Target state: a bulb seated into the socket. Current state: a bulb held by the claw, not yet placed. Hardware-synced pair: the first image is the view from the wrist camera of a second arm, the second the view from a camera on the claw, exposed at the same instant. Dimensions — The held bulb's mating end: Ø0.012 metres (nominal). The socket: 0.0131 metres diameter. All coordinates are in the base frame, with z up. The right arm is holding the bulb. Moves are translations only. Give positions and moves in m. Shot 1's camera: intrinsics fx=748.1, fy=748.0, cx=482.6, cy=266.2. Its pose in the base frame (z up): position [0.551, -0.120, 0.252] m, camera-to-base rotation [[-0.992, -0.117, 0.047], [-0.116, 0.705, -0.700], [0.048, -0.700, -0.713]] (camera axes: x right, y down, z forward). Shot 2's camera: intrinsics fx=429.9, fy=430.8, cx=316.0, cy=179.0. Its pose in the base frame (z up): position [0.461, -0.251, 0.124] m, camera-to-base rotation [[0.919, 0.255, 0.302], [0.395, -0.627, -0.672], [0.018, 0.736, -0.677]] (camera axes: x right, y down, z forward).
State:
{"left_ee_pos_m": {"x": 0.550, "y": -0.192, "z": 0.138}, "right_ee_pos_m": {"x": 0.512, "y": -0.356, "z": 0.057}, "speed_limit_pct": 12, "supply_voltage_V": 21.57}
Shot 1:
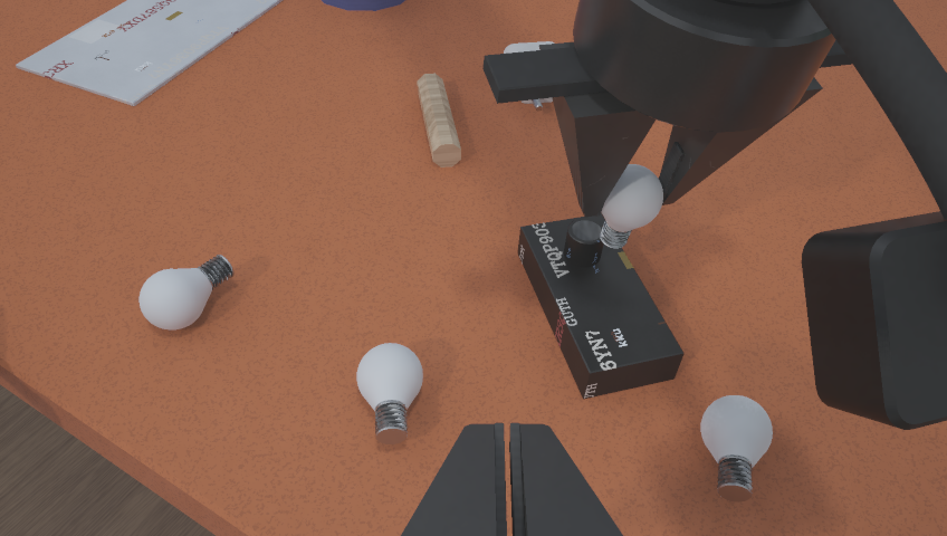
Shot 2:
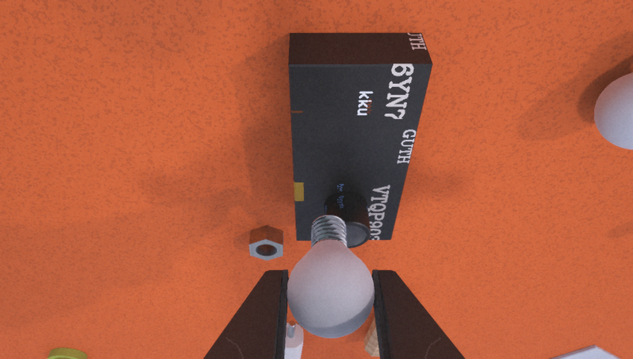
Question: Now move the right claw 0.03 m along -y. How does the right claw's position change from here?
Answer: {"x": 0.000, "y": -0.030, "z": 0.000}
